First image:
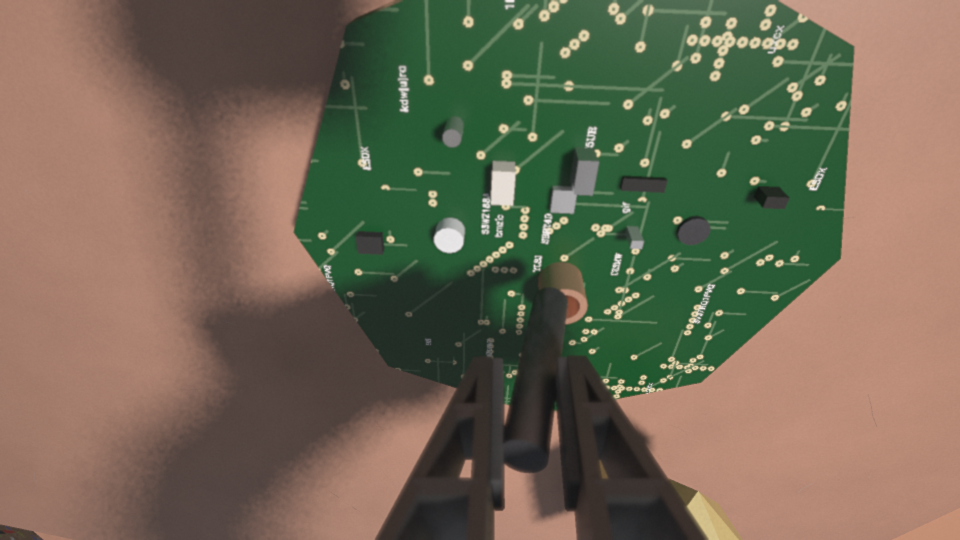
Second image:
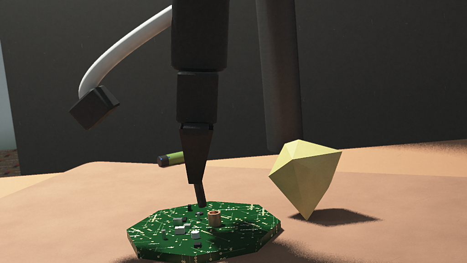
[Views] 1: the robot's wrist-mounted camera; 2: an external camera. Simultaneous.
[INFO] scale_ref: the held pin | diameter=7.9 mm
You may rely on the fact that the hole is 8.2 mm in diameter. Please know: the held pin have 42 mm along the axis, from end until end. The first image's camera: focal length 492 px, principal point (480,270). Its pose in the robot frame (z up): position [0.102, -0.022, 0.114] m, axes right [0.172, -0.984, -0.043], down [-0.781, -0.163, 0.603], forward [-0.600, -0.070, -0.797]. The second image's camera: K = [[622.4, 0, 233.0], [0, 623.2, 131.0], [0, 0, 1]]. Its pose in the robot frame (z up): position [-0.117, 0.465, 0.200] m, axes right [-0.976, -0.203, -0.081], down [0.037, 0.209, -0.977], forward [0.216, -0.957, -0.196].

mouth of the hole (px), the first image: (563,307)
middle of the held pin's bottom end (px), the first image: (550,301)
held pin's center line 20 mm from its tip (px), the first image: (540,360)
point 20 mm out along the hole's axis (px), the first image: (572,367)
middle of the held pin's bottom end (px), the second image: (202,205)
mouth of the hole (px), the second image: (214,212)
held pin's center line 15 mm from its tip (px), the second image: (199,190)
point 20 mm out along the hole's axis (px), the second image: (212,191)
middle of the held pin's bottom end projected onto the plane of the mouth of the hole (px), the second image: (203,214)
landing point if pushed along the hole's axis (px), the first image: (547,278)
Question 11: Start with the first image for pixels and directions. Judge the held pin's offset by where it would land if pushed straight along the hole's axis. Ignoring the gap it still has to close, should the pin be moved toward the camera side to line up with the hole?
No
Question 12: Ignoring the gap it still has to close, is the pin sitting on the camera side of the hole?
Yes
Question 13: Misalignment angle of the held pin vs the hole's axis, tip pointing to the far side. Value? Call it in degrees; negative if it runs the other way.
+6
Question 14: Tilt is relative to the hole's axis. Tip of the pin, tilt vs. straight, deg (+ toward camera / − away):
-6°
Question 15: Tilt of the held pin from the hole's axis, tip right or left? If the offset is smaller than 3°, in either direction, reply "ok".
right
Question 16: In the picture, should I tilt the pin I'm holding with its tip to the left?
Yes
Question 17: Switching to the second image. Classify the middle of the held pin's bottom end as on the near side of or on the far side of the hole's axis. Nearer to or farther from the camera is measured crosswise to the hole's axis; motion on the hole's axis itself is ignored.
near side
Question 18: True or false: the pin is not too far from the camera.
True
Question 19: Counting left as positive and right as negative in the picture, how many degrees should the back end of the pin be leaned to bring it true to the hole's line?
-6°
